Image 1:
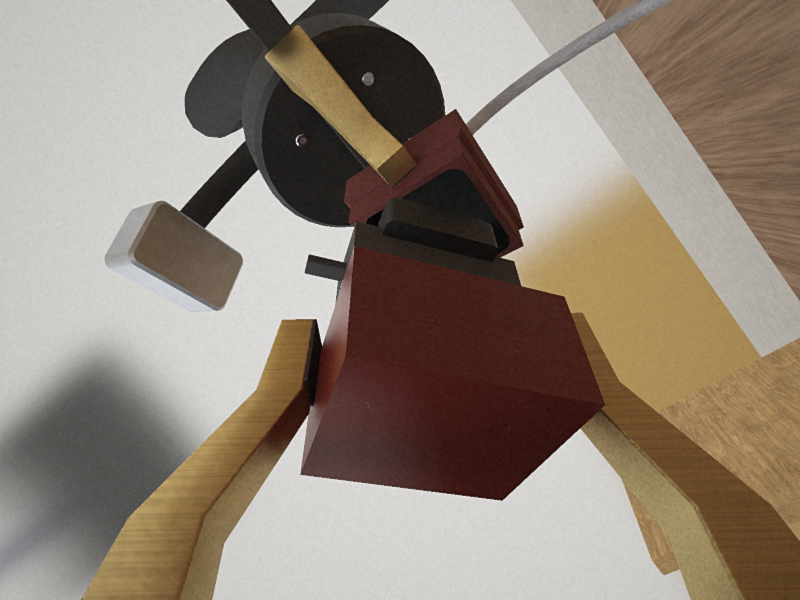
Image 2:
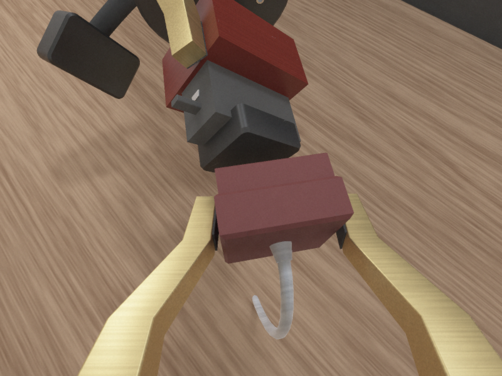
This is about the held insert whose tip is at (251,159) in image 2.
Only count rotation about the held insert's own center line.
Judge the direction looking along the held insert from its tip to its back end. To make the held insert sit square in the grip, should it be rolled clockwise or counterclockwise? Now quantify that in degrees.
19° clockwise

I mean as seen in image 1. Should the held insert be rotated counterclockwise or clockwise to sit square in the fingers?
counterclockwise

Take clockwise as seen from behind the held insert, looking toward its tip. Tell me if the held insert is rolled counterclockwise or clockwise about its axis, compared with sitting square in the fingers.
clockwise
